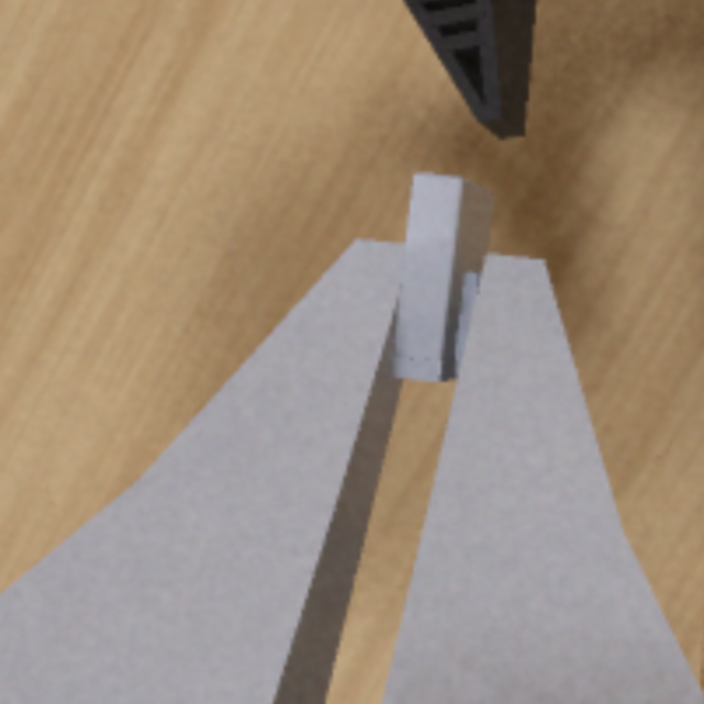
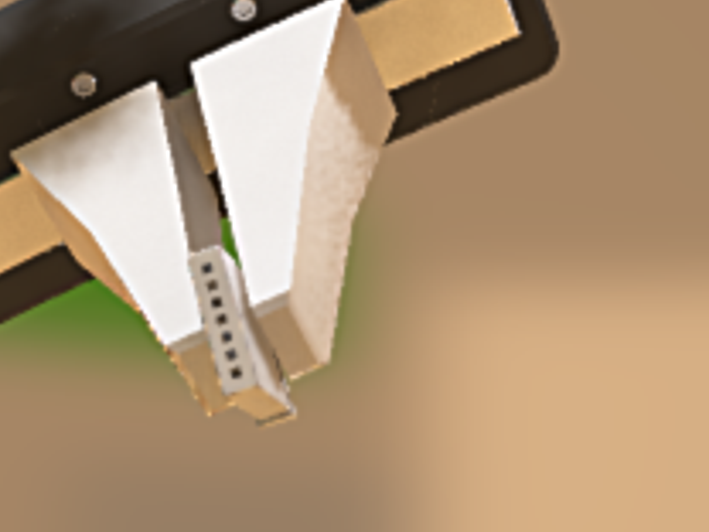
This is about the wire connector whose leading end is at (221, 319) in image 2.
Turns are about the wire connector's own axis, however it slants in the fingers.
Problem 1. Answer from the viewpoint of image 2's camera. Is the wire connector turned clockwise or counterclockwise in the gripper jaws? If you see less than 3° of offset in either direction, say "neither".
clockwise
